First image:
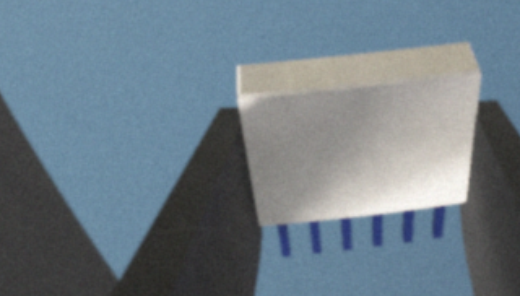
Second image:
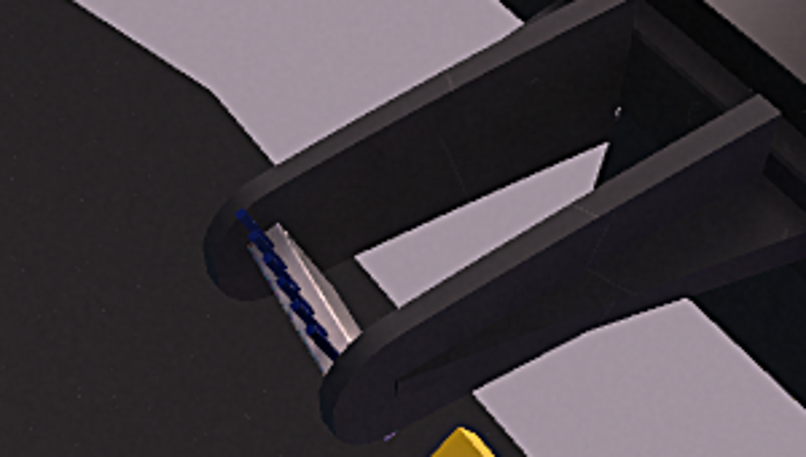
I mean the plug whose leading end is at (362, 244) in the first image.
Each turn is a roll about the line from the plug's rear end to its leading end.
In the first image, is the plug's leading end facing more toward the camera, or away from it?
away
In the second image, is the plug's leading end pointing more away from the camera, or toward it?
toward
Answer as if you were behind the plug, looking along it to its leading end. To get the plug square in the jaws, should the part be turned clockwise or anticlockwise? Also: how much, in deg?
clockwise, 7°
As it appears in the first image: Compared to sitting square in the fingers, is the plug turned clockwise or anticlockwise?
anticlockwise
